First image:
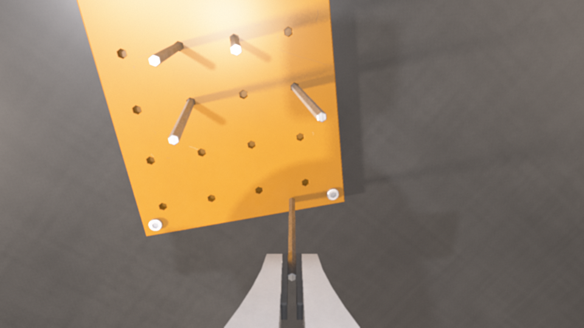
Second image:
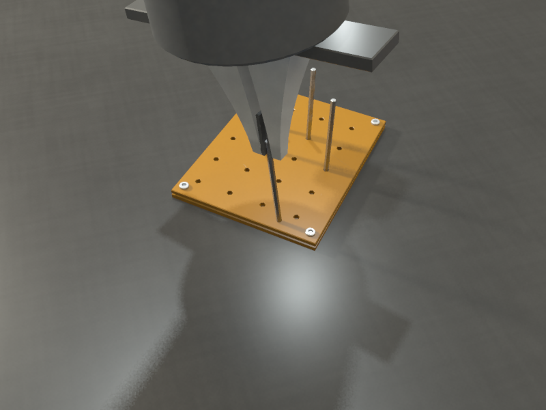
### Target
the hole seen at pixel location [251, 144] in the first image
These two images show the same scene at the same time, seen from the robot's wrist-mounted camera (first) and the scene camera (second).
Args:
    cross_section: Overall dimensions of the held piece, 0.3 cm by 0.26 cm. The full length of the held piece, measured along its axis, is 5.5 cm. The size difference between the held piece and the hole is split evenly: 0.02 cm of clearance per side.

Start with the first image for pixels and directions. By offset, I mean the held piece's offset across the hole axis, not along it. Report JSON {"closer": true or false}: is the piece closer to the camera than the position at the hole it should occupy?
{"closer": false}
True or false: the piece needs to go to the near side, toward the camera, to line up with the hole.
True
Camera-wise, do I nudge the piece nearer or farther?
nearer
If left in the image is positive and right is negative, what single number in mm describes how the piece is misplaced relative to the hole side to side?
-10.7 mm
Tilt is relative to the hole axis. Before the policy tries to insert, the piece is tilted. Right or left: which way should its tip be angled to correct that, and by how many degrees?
Left, 8 degrees
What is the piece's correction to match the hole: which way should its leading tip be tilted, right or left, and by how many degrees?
Left, 8 degrees
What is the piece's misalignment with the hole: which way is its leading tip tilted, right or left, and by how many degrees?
Right, 8 degrees
